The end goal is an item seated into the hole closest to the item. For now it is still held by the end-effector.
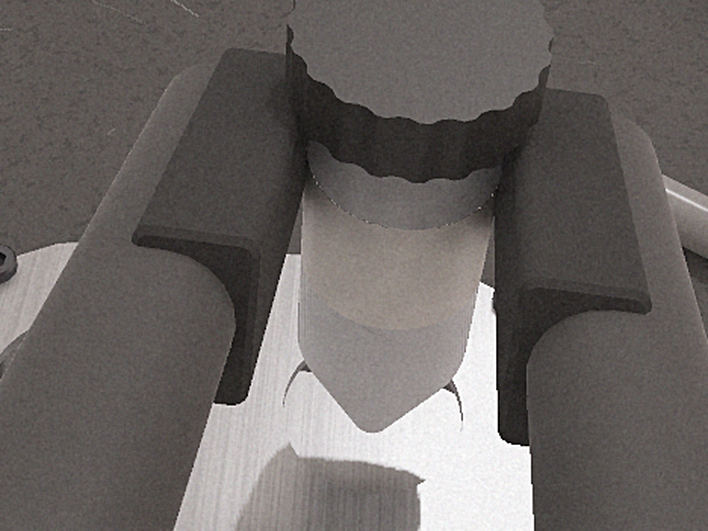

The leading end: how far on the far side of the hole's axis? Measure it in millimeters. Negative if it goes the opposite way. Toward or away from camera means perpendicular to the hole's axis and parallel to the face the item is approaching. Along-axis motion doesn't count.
-2
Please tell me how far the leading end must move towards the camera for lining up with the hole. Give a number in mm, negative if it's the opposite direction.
-2
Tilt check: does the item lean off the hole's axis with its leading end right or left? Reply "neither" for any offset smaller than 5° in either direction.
neither
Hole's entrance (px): [373, 409]
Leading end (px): [371, 415]
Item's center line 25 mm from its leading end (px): [389, 277]
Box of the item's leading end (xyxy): [352, 397, 391, 433]
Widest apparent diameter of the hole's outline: 180 px
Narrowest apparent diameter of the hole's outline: 160 px
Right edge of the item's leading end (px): [391, 418]
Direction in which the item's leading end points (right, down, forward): [-0.07, 0.76, 0.65]
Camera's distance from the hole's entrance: 15.8 cm
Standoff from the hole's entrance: 2 mm
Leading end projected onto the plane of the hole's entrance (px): [370, 423]
